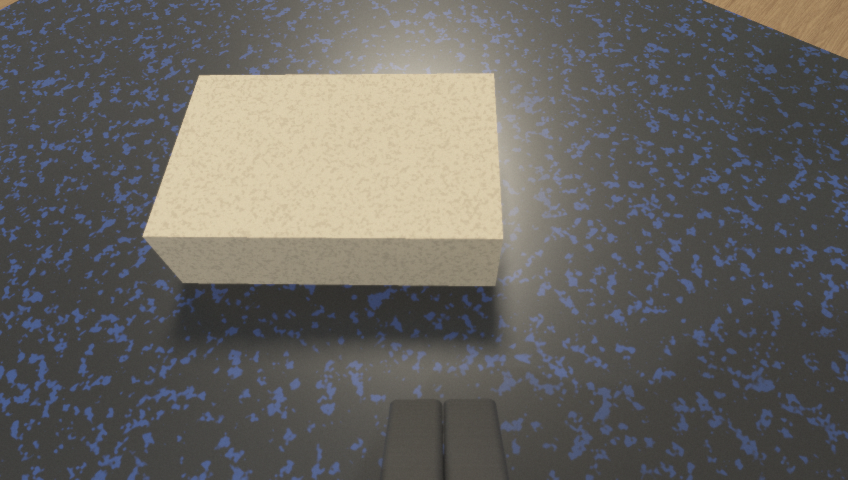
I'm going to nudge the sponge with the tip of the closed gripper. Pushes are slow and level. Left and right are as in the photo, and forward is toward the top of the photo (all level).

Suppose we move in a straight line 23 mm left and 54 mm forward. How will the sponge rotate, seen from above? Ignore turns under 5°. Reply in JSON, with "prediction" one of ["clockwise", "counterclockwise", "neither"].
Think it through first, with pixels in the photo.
The push goes from (443, 422) to (362, 235).
In the photo, it goes mostly up.
The center of mass is at (341, 176). Projected to the push's height, it's at (344, 189).
The push's line passes through the center of mass.
Pushing up, through the center of mass, slides it with almost no turn.
Answer: {"prediction": "neither"}
